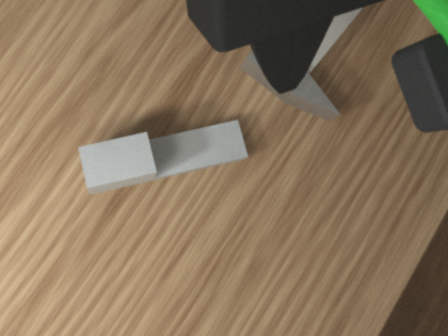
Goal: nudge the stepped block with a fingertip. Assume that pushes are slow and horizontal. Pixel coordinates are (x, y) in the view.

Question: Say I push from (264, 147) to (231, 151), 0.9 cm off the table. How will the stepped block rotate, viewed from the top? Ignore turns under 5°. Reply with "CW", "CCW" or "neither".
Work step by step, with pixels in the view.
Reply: In the view, it goes mostly left.
The center of mass is at (141, 160).
The push's line passes through the center of mass.
Pushing left, through the center of mass, slides it with almost no turn.
Answer: neither
